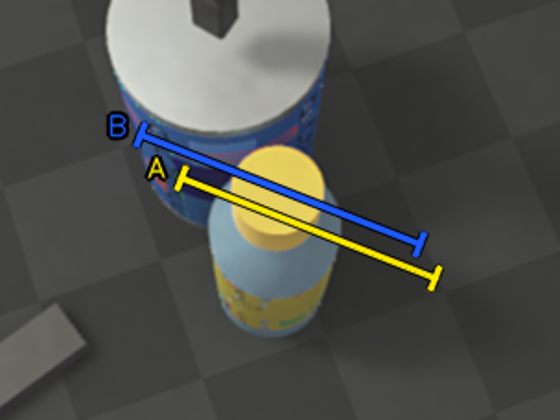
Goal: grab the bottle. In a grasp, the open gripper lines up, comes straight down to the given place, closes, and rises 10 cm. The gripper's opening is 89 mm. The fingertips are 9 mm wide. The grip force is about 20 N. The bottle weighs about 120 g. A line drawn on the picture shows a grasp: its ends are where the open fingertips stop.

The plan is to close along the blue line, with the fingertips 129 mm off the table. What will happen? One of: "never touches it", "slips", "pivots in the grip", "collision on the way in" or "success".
never touches it
